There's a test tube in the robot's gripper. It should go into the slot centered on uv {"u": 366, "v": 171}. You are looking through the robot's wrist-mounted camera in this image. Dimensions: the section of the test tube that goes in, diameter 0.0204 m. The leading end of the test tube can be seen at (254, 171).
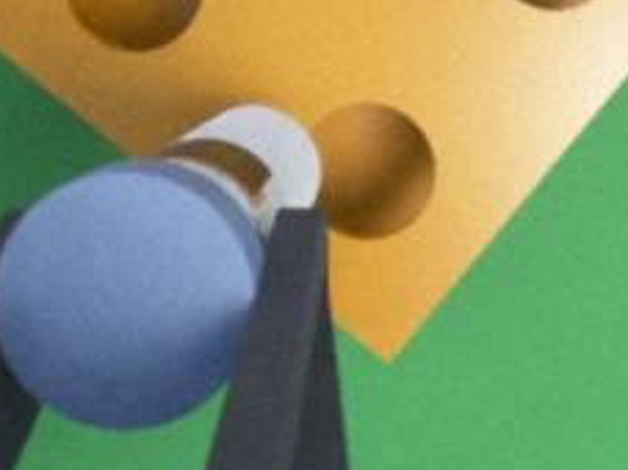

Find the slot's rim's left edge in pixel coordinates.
(297, 171)
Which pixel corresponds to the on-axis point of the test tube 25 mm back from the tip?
(230, 195)
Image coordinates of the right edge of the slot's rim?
(436, 171)
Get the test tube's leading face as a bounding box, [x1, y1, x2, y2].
[194, 111, 314, 230]
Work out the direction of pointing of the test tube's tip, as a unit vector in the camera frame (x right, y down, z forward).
[-0.02, -0.05, 1.00]
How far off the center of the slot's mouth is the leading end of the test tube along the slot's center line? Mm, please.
Can't tell exactly from nearly end-on: probably 0 to 23 mm. A side view would settle it.
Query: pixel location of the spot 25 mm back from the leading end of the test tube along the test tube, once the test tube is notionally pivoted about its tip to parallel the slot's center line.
(230, 195)
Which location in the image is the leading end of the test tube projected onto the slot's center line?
(366, 172)
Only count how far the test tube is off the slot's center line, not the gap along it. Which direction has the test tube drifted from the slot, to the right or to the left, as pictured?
It has drifted to the left.
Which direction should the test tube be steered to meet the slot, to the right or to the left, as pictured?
It should be steered to the right.
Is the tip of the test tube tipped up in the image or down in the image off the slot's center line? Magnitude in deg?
0°
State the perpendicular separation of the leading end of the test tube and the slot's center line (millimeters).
17.1
